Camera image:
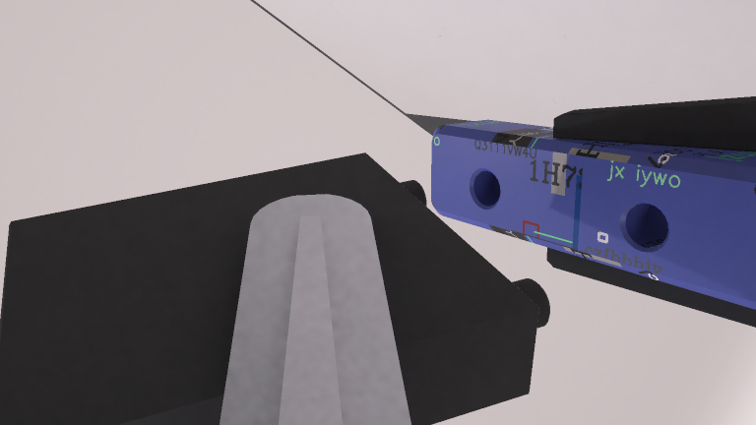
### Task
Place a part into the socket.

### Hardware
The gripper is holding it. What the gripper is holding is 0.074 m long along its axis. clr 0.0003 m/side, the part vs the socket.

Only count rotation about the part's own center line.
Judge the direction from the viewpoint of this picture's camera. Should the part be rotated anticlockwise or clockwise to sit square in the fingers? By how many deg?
0°

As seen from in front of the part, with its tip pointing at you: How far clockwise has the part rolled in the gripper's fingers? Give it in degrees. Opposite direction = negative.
0
